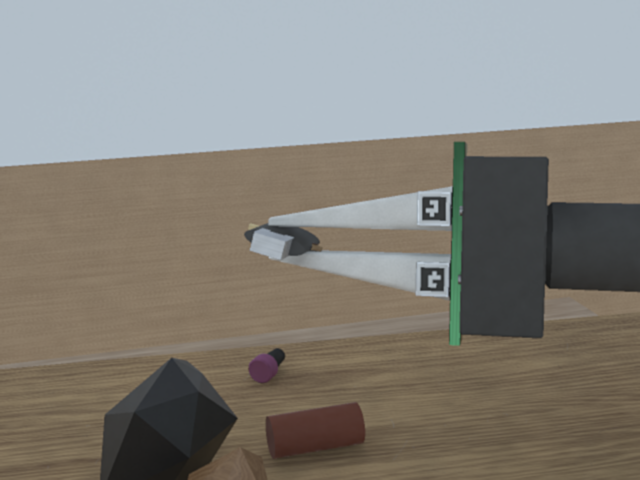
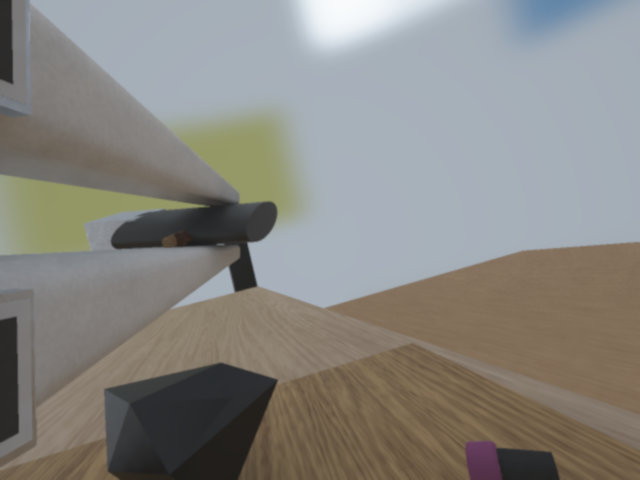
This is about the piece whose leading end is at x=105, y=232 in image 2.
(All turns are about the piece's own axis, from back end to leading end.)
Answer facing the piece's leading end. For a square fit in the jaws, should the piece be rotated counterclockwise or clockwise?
Counterclockwise

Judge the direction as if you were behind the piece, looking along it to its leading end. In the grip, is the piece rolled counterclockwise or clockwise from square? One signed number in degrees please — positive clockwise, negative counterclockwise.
-15

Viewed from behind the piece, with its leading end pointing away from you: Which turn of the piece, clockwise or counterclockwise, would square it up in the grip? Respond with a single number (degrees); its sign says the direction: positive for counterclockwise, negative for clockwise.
-15
